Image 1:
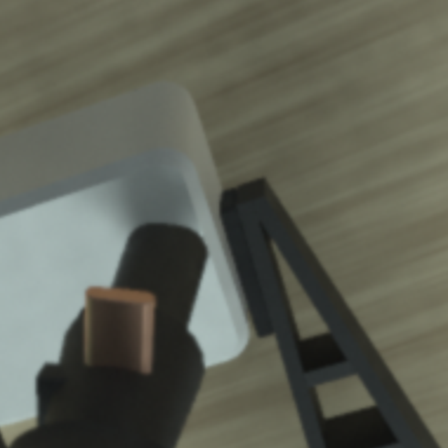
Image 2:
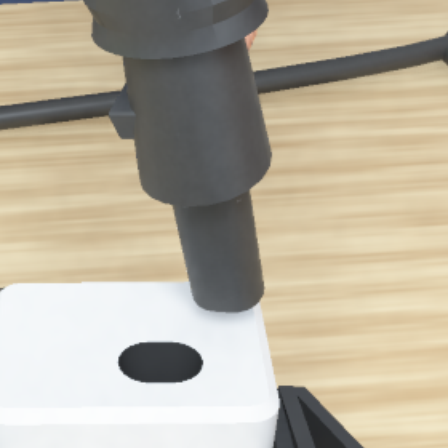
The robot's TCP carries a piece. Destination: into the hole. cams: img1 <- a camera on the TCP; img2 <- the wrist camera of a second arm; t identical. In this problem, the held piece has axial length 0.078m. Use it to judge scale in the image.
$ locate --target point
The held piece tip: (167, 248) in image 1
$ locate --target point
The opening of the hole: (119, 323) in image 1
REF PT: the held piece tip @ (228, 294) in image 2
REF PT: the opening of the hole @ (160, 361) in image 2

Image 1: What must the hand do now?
Tilt the piece's rear end 10° to the right and 10° nearer to the camera, pivoting on its tip. Turn it 21° anticlockwise, as seen from its rear end. Move the piece 5.4 mm to the left and 11.9 mm further from the camera. Then slide it straight in.
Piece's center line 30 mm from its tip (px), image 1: (113, 423)
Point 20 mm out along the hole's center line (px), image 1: (114, 411)
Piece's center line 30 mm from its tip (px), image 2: (190, 87)
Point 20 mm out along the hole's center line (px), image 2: (165, 222)
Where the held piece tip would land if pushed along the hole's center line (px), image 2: (226, 317)
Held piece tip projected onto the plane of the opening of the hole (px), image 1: (167, 233)
